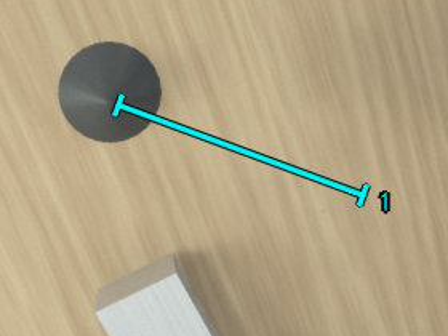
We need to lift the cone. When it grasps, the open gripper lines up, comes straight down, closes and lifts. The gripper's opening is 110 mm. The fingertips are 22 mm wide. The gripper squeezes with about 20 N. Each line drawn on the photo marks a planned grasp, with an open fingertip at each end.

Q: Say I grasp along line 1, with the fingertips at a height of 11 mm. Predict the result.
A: A finger hits the cone on the way in.
